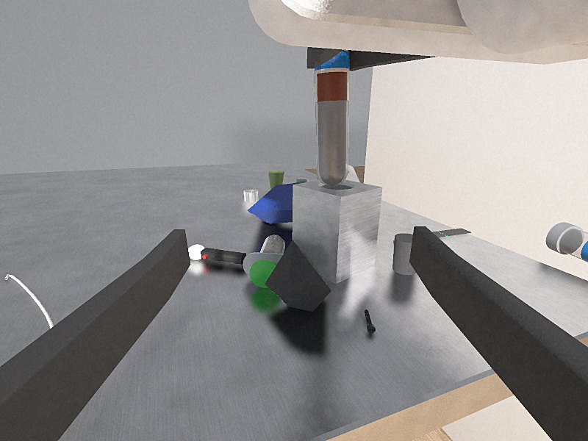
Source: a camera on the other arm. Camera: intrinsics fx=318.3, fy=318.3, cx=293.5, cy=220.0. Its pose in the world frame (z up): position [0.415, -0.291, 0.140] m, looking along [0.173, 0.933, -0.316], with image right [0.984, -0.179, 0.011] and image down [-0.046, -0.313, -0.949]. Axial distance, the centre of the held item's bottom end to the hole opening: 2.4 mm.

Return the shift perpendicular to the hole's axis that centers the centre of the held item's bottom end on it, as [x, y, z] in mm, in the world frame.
[7.6, 12.0, 0.0]

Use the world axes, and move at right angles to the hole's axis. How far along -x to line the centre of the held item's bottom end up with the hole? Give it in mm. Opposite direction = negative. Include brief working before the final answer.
Move right ≈ 3.5 mm, along [0.95, -0.31, 0.00]
Move farther from the camera ≈ 13.8 mm, along [0.31, 0.95, 0.00]
x: 3.5 × 0.95 + 13.8 × 0.31 = 7.6 mm
=> -7.6

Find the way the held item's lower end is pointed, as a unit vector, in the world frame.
[0.05, -0.02, -1.00]

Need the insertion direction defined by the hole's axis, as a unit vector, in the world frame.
[0.00, 0.00, -1.00]

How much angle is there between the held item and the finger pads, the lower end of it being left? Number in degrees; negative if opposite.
-4

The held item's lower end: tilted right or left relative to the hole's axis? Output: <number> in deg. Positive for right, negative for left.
3

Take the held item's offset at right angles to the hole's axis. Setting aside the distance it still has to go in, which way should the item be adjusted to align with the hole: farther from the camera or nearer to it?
Farther

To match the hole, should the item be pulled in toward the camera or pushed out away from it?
Pushed out

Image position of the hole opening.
[336, 185]

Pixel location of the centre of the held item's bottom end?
[332, 185]

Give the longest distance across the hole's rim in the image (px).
32 px

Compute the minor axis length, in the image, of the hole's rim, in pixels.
7 px

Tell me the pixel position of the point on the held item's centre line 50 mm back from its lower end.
[332, 126]

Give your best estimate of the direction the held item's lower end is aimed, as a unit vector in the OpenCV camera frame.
[0.04, 0.95, 0.30]

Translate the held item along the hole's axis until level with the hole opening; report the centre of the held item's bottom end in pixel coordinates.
[332, 188]

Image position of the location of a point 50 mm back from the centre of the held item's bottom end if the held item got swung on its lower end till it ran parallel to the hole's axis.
[335, 126]

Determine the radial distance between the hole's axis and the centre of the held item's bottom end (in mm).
14.2 mm
